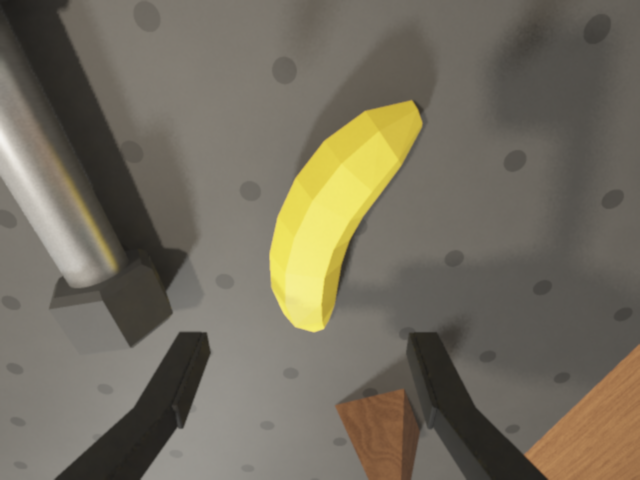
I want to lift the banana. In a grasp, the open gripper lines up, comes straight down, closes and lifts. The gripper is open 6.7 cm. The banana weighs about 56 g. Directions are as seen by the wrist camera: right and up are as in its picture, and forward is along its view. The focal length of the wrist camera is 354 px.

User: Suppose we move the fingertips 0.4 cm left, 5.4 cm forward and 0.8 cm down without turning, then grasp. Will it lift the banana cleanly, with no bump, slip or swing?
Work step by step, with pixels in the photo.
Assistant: Open fingertips: (235, 327) and (371, 327)
Their height above the table: 1.5 cm
Way in: clear.
The fingers overlap it by 0.5 cm from their tips.
They meet a corner or a slope.
That's too steep for friction to hold.
Answer: No

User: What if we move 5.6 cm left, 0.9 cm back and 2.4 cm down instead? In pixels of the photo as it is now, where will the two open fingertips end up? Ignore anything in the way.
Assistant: (23, 426) and (236, 426)

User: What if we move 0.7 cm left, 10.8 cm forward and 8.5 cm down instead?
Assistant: (251, 425) and (355, 425)

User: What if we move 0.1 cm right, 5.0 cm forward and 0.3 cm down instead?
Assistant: (244, 317) and (383, 318)

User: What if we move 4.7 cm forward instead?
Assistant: (240, 313) and (382, 313)
